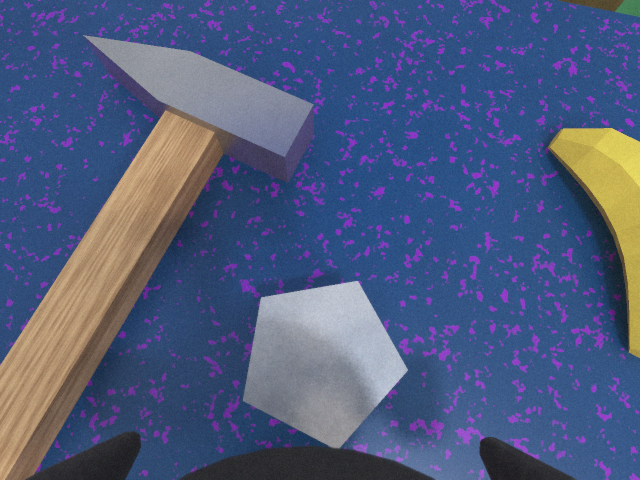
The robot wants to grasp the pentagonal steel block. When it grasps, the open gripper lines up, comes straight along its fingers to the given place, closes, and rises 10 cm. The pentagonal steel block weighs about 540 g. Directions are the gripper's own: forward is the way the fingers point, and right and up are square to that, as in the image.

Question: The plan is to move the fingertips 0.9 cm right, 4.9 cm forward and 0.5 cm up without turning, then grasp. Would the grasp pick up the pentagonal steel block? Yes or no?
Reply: Yes

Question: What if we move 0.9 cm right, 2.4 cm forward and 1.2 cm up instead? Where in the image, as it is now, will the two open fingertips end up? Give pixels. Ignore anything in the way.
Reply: (195, 361) and (484, 366)

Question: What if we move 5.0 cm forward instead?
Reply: (190, 363) and (433, 367)

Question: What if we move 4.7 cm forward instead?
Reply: (188, 367) and (435, 371)

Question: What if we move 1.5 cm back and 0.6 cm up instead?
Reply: (115, 456) and (503, 462)

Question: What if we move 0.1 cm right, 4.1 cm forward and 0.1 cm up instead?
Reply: (187, 370) and (443, 375)
